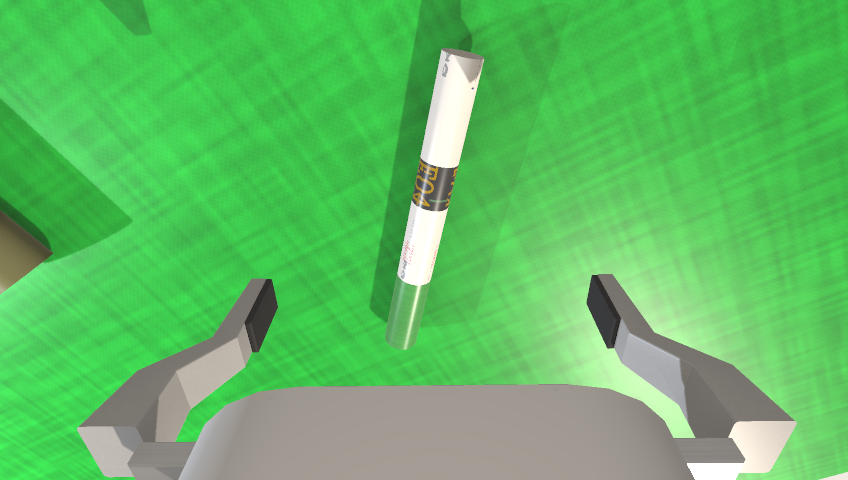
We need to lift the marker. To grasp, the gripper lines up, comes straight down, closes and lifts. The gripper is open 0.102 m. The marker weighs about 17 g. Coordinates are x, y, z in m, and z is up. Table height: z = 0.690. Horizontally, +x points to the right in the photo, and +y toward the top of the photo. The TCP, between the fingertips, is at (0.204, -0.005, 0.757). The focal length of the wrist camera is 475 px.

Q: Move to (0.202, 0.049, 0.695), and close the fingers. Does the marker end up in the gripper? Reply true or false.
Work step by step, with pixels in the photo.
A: Open fingertips: (292, 80) and (560, 75)
Their height above the table: 0.005 m
Way in: clear.
The fingers overlap it by 0.011 m from their tips.
Width at the pads: 0.016 m
Once gripped, the pads press on it head-on.
Weight: about 17 g
Center of mass: (426, 220), 0.061 m horizontally from the middle of where it's gripped
The pads can hold that.
Answer: true
